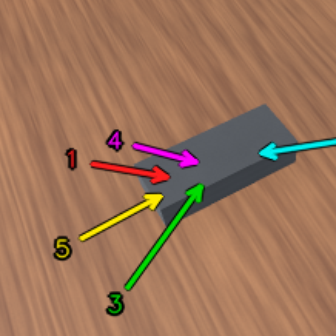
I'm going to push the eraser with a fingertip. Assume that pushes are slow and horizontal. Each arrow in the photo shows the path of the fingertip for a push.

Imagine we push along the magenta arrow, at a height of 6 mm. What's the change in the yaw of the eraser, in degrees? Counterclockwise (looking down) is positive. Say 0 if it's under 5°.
24
